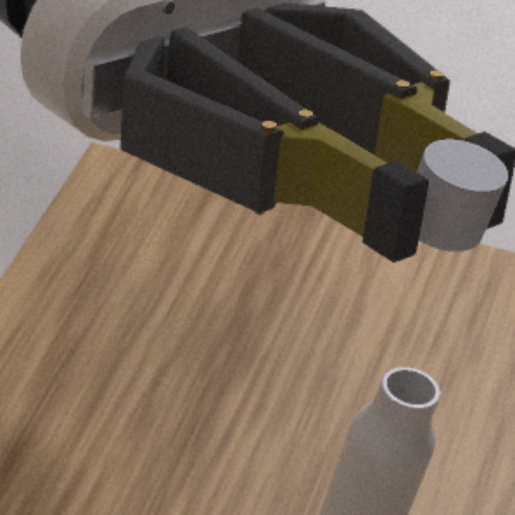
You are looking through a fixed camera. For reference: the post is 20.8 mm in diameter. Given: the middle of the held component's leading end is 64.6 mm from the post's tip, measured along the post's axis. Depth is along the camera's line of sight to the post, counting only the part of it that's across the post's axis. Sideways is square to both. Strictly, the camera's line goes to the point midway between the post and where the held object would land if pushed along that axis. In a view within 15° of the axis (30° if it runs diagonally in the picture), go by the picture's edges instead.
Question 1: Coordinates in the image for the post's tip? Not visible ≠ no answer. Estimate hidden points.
(411, 387)
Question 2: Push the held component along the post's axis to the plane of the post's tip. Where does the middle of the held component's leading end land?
(386, 375)
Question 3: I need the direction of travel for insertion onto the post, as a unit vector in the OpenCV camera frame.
[-0.12, 0.65, 0.75]
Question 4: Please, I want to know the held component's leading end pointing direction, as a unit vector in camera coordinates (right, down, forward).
[-0.17, 0.67, 0.72]
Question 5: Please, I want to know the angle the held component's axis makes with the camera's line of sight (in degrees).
58
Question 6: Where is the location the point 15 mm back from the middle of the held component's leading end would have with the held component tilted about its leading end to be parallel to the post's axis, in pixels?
(455, 187)
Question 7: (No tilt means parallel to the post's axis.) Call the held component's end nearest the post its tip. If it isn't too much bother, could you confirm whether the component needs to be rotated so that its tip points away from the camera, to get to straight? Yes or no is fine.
Yes
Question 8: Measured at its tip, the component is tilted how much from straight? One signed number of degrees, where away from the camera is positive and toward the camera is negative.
-3°
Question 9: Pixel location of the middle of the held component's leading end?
(441, 225)
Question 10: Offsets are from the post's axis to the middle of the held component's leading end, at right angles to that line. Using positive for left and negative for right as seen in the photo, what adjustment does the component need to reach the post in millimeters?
-9 mm
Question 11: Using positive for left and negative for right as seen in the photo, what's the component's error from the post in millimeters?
+9 mm
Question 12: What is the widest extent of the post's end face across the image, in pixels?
59
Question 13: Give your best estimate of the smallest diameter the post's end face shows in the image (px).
38
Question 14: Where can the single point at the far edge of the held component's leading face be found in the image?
(449, 204)
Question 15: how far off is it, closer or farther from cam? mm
farther, 2 mm
